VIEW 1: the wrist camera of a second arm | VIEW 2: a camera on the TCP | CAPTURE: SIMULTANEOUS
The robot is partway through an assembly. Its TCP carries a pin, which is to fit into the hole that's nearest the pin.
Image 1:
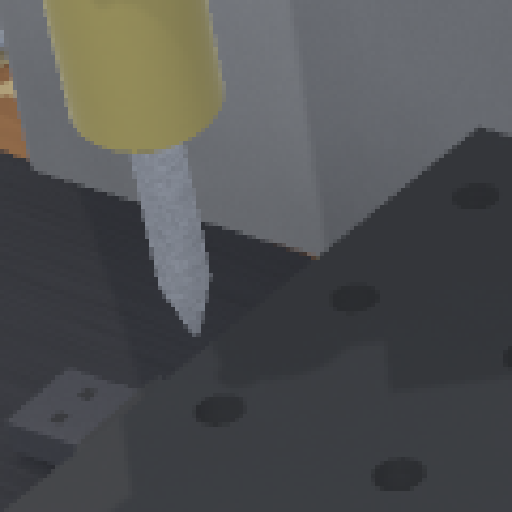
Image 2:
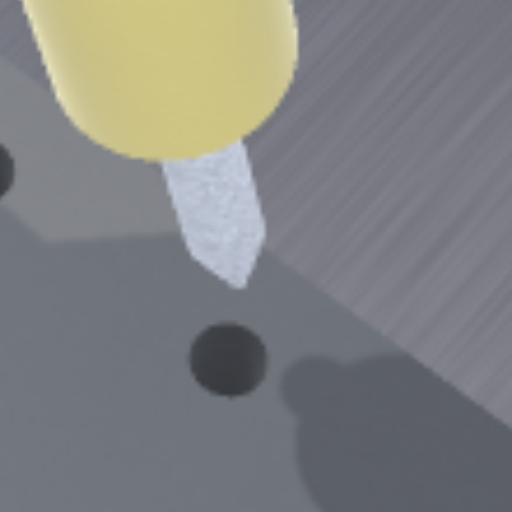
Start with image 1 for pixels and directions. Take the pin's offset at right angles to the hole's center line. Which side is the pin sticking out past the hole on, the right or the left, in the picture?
left
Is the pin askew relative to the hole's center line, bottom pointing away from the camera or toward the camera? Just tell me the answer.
away
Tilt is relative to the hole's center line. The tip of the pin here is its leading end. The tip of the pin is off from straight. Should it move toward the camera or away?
toward
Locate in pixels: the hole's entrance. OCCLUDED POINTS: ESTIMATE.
[220, 409]
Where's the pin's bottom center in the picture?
[195, 332]
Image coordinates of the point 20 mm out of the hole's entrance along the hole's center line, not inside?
[188, 230]
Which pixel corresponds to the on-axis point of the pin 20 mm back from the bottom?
[162, 174]
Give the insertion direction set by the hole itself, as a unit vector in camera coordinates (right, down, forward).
[0.06, 0.80, 0.60]
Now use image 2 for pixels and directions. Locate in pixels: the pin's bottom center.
[239, 284]
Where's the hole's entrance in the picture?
[228, 359]
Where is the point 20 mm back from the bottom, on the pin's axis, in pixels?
[195, 128]
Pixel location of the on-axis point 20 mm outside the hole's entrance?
[256, 216]
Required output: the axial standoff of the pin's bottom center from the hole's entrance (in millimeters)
9
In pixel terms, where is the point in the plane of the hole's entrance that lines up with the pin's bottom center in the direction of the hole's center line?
[227, 345]
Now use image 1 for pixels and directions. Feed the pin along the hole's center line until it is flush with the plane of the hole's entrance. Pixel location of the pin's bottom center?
[209, 411]
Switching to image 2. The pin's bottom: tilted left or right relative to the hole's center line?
right
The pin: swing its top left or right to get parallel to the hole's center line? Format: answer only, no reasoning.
right
